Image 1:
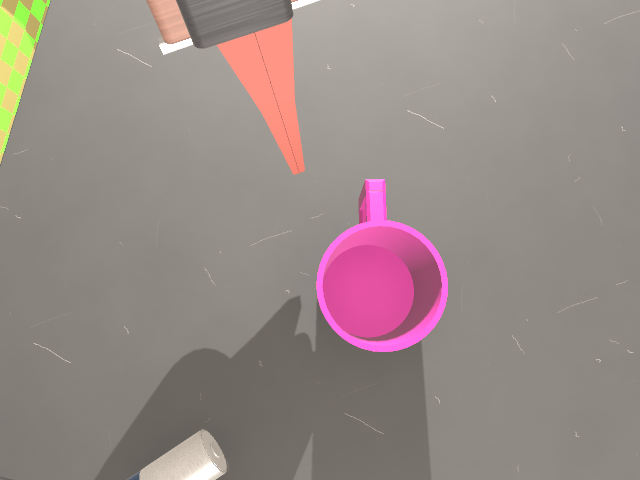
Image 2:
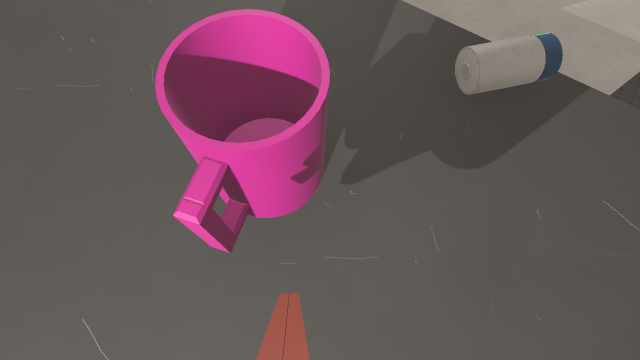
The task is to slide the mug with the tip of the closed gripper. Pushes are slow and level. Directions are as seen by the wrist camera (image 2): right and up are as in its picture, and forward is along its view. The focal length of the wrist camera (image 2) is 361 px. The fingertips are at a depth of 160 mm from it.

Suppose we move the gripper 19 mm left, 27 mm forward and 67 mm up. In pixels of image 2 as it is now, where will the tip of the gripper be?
[256, 150]

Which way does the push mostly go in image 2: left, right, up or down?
up

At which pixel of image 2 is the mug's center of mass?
[255, 143]

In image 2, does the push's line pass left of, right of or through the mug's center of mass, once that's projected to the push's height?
Through it

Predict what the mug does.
It slides along with almost no turn.
